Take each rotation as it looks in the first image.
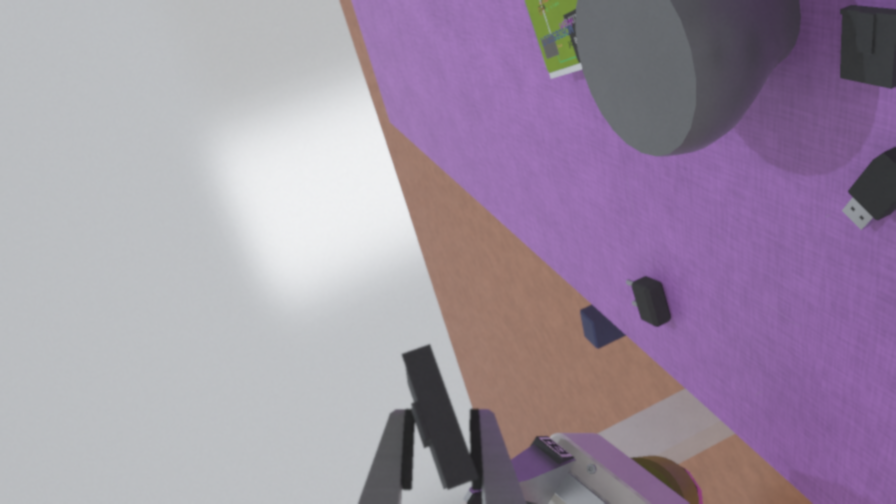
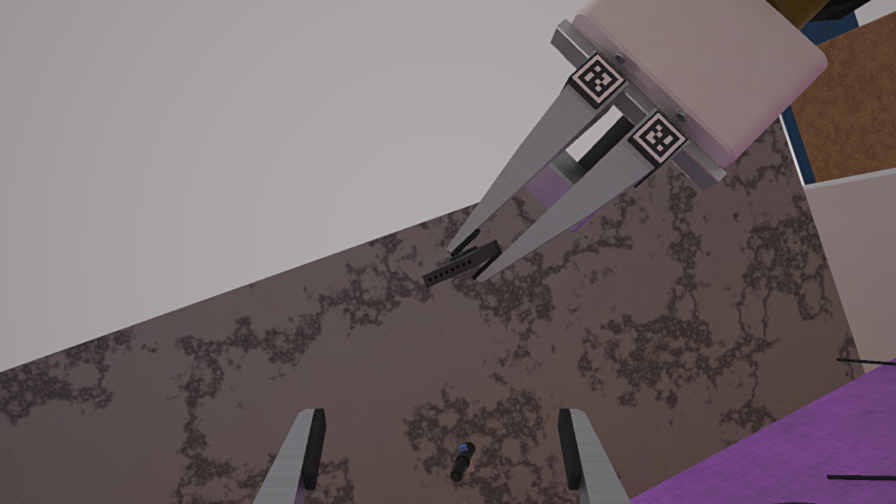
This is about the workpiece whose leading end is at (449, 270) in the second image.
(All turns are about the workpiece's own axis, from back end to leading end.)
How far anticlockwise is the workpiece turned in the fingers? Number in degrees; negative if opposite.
19.9
